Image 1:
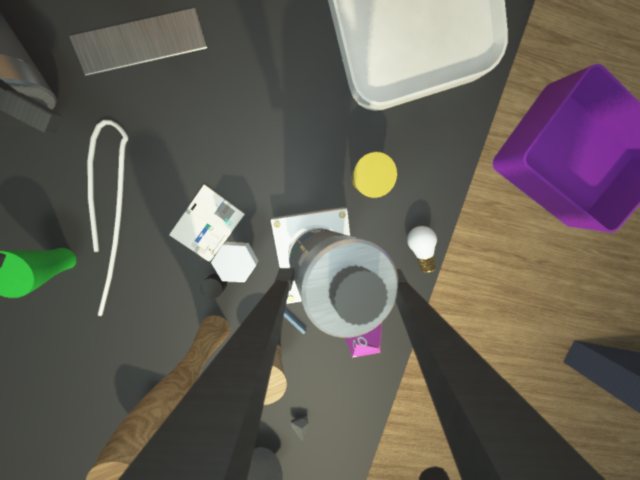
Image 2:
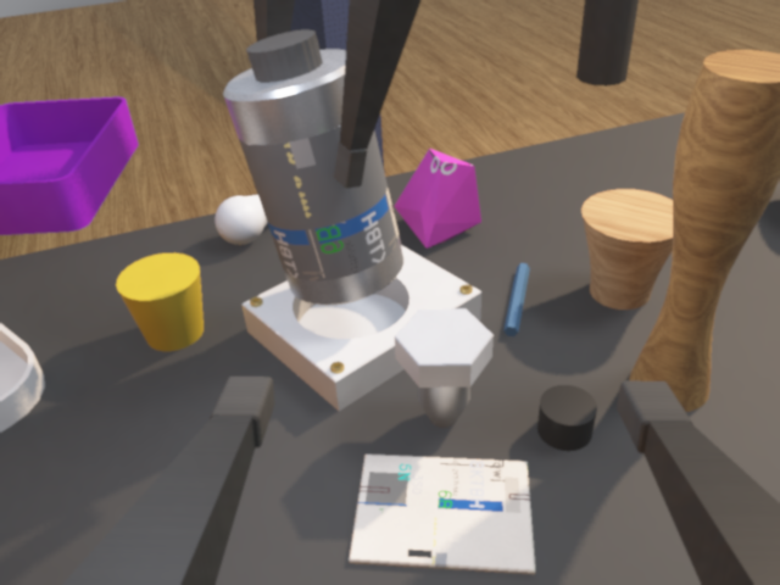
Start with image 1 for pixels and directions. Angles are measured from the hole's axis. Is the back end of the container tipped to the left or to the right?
right

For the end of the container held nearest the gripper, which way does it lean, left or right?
right

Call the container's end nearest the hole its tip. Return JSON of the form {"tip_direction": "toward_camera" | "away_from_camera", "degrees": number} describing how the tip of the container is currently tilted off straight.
{"tip_direction": "away_from_camera", "degrees": 4}

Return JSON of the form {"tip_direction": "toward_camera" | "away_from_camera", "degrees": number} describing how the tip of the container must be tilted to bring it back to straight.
{"tip_direction": "toward_camera", "degrees": 4}

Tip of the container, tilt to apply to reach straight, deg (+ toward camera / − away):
4°
